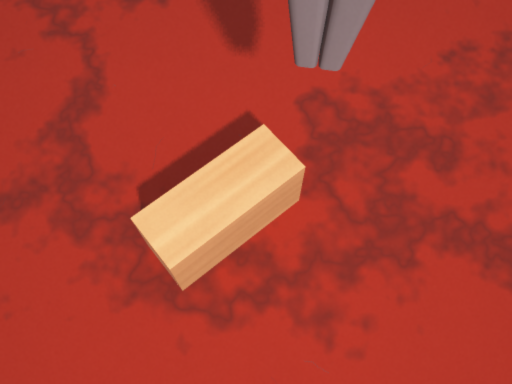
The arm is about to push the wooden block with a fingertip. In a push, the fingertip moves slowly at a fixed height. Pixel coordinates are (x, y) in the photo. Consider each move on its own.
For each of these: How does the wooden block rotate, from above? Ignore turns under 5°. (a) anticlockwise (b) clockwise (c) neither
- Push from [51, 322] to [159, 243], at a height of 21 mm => c
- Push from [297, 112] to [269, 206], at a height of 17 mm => b
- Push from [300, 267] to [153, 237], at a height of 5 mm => b
